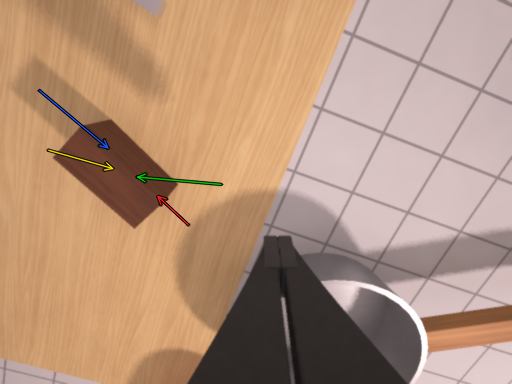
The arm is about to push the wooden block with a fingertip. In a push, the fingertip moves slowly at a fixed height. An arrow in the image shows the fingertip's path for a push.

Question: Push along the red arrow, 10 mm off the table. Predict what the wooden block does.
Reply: It slides along with almost no turn.
